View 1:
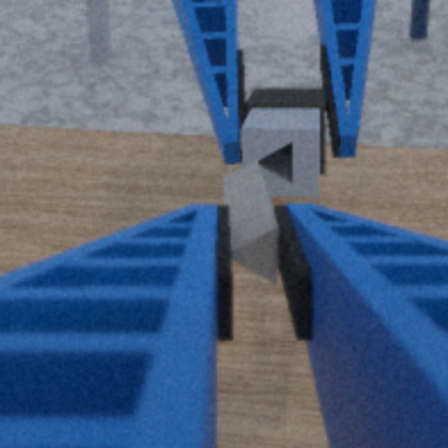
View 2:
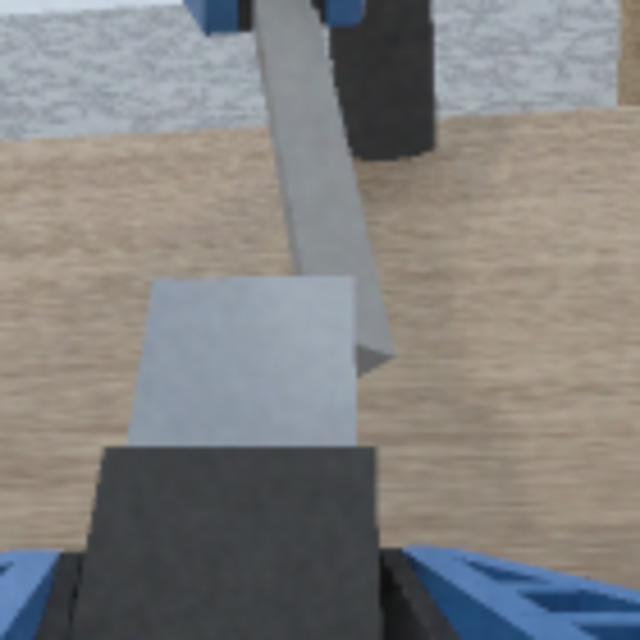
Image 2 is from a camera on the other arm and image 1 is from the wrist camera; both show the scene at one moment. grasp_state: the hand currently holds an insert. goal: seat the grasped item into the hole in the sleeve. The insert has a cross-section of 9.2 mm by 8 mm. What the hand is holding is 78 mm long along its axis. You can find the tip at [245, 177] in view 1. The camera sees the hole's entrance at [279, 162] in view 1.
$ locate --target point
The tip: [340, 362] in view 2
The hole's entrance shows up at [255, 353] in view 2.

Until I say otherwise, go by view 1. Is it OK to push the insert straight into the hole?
No. Swing the insert's rear end 7 degrees left and 6 degrees down in the image, pivoting on its tip. Move the insert 8.0 mm right and 3.3 mm up in the image. Then push it straight in.
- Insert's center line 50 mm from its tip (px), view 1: [253, 219]
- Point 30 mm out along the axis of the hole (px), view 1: [271, 197]
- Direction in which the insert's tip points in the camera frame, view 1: [0.02, -0.07, 1.00]
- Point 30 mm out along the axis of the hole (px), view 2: [266, 196]
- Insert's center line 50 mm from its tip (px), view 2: [289, 87]
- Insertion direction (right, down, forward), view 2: [-0.09, 0.57, -0.82]
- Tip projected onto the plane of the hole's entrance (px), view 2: [341, 380]
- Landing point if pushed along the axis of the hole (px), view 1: [247, 174]
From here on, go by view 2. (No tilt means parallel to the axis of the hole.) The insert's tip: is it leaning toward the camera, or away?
away
